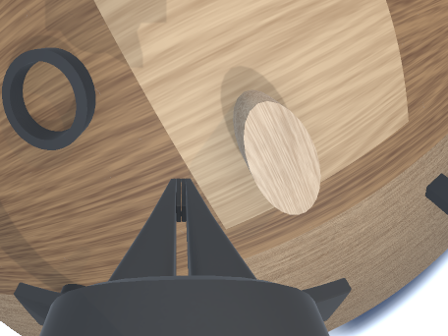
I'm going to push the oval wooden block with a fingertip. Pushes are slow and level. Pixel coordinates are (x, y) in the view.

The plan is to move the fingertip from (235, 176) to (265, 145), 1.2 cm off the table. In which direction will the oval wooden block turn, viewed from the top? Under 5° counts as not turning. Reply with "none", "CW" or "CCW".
CW
